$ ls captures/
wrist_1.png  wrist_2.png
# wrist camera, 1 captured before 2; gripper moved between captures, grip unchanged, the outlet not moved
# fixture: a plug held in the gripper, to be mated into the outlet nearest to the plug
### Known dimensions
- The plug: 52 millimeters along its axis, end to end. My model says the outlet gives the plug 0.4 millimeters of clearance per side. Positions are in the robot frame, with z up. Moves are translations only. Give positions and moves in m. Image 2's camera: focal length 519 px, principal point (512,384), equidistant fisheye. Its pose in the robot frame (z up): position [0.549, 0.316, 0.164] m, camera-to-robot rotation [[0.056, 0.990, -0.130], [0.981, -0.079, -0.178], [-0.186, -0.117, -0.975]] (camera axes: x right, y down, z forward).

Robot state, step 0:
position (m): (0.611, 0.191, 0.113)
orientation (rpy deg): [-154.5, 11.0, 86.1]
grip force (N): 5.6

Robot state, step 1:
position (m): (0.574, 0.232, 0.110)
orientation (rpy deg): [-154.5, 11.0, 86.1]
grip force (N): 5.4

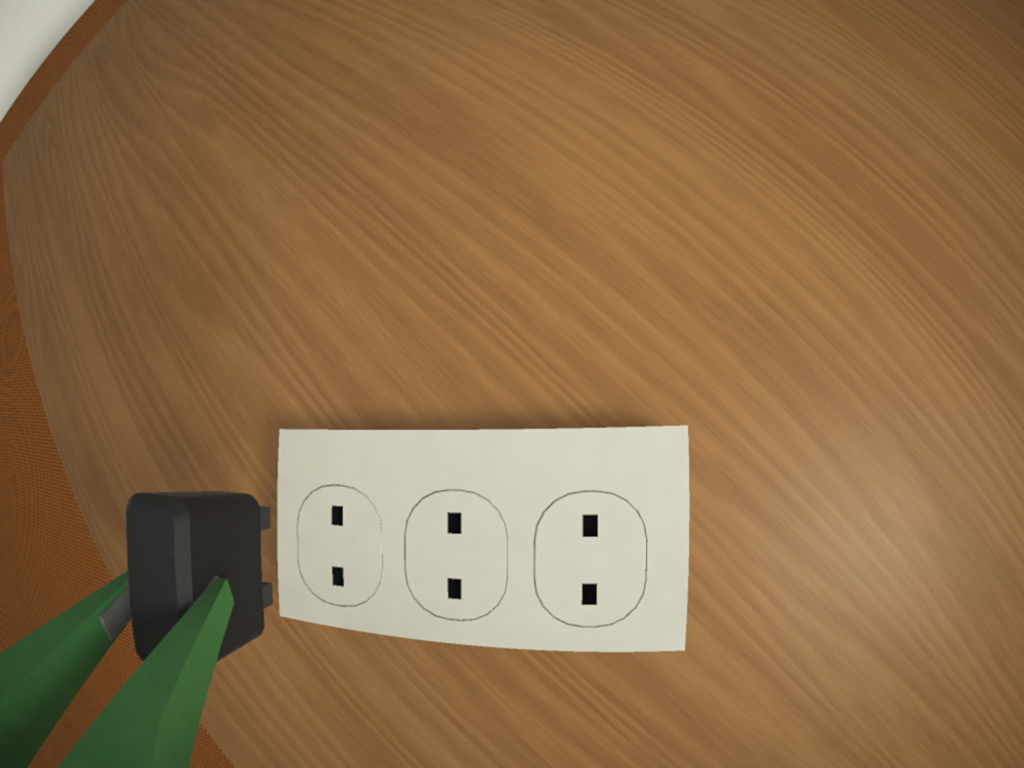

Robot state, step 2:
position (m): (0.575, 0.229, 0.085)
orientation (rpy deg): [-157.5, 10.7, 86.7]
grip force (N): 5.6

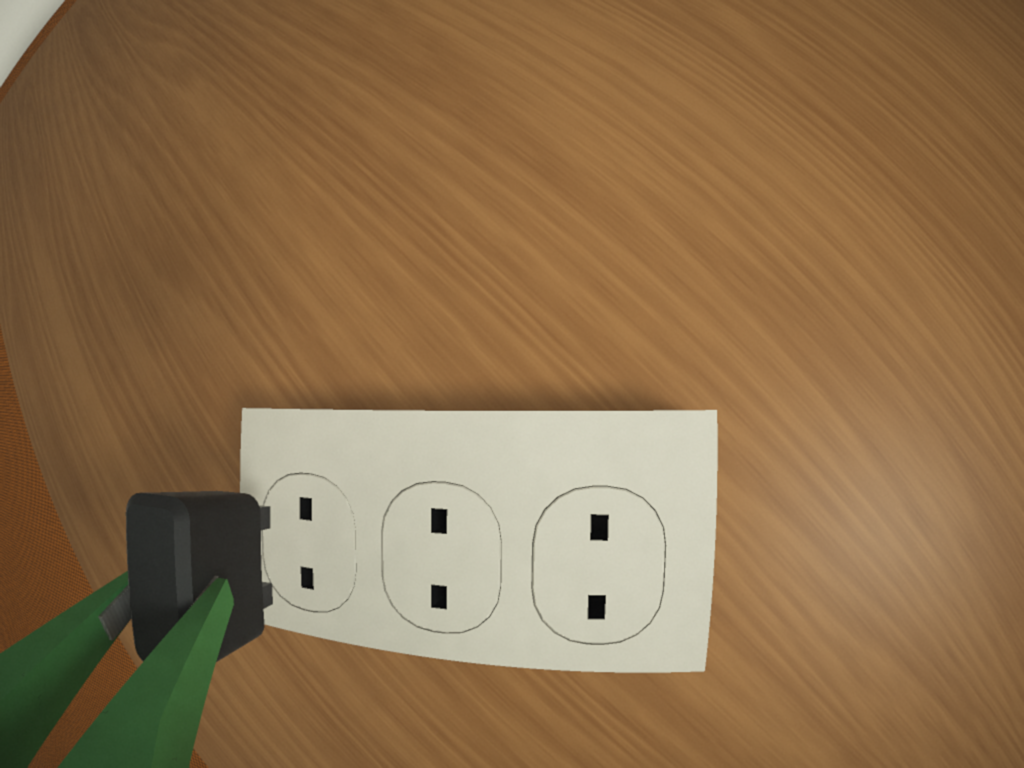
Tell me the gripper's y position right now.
0.229

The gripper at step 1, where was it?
(0.574, 0.232, 0.110)
